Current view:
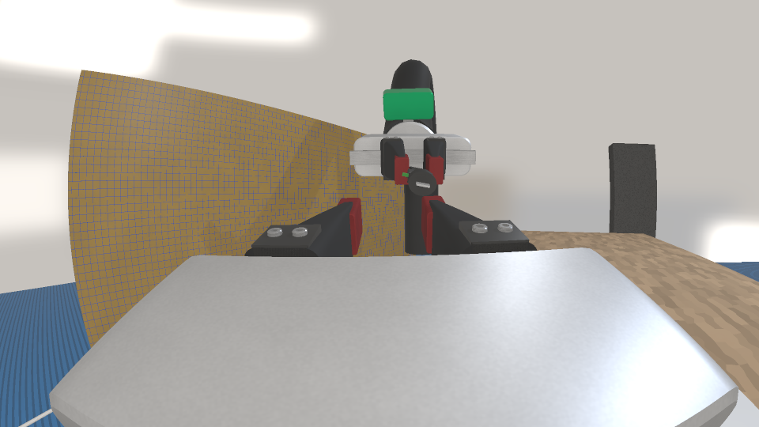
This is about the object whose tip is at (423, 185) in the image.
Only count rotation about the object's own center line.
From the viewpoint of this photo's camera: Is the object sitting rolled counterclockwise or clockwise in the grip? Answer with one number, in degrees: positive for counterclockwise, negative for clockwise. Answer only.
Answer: -11
